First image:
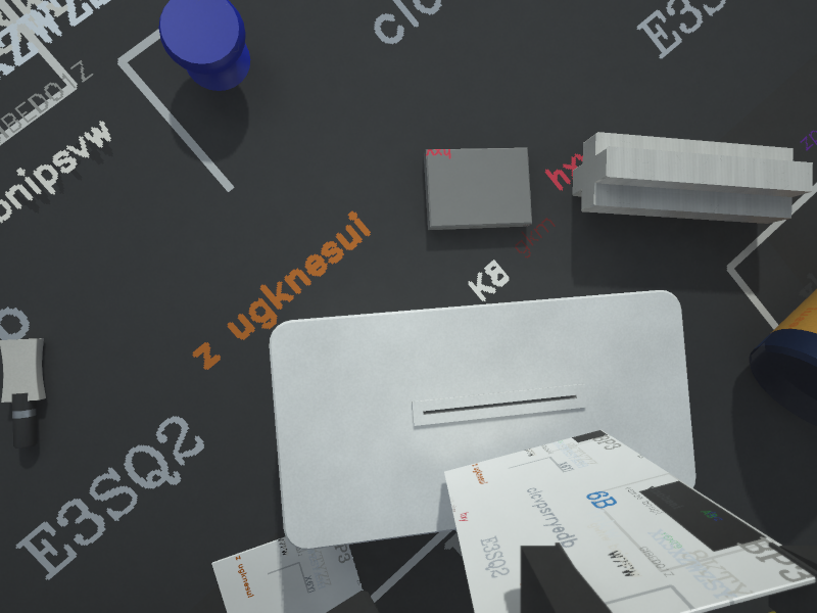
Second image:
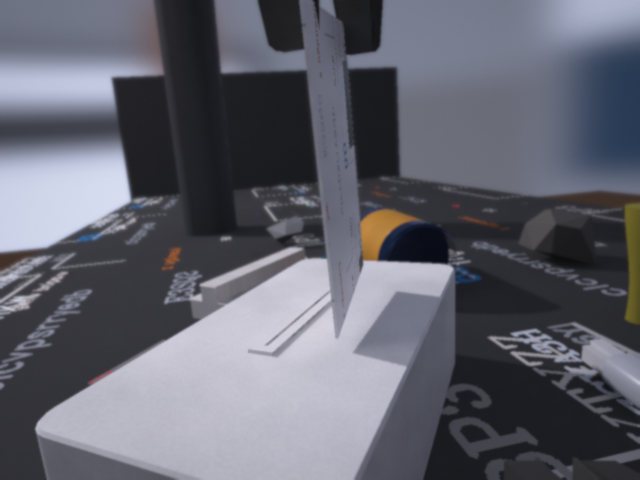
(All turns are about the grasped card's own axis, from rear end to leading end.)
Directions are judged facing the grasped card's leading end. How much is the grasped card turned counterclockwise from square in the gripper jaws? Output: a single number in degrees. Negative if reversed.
-15
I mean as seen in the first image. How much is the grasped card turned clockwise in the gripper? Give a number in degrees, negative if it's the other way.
-15
